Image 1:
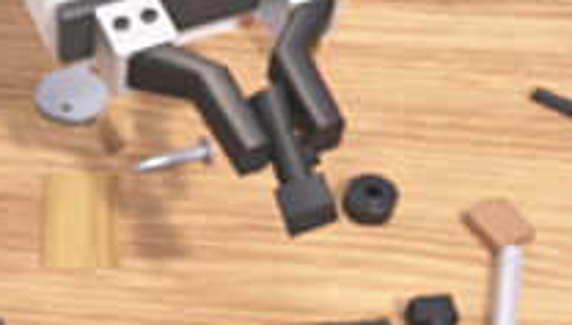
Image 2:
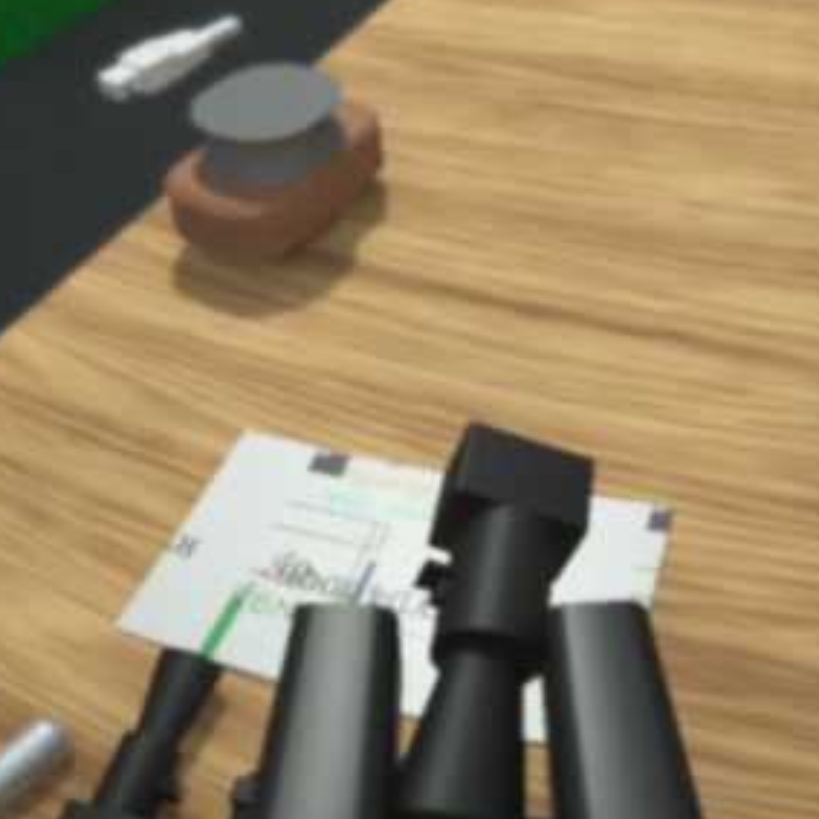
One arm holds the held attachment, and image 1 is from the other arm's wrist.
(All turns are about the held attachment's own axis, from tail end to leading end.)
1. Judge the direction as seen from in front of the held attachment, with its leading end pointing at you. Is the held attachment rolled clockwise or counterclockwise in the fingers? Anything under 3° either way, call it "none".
counterclockwise
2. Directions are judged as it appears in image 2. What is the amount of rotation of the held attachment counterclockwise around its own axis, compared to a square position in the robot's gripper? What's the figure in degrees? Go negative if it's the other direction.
-19
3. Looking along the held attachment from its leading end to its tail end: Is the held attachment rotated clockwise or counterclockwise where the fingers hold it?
counterclockwise
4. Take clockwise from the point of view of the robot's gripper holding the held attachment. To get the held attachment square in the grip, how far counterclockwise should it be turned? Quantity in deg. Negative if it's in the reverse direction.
19
